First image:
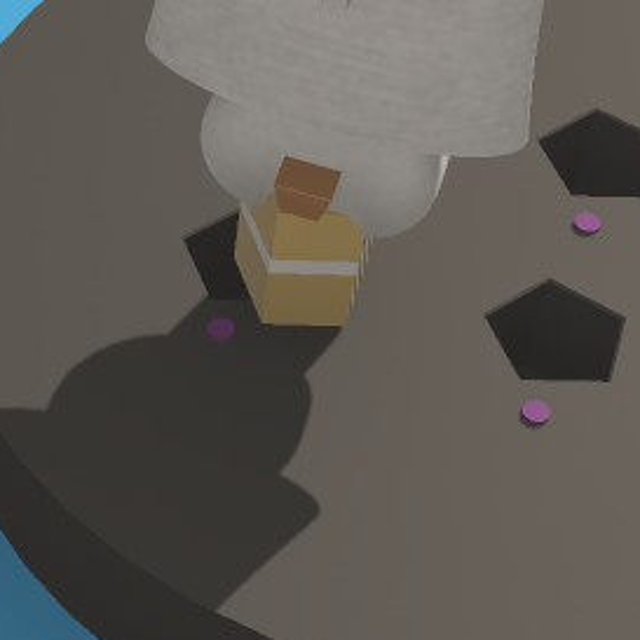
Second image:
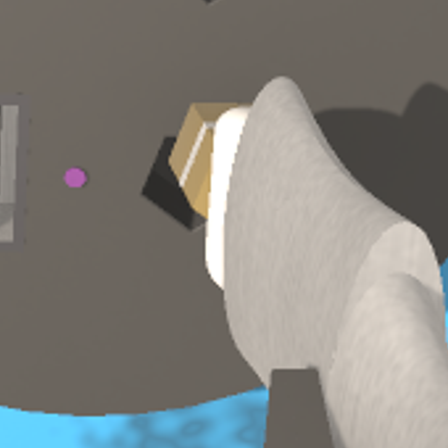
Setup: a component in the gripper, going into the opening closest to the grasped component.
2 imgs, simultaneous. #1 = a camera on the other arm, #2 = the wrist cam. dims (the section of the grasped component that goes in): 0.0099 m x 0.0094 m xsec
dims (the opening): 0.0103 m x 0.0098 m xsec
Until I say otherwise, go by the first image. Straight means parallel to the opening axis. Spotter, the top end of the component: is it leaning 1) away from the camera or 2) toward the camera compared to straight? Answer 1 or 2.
2
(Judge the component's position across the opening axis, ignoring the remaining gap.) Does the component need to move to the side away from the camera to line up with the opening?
Yes
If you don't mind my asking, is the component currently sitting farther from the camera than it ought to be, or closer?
closer
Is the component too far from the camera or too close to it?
Too close to the camera, by 2.6 mm.
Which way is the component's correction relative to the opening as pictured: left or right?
Left
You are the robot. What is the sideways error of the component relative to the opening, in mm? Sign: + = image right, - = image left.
+3.8 mm
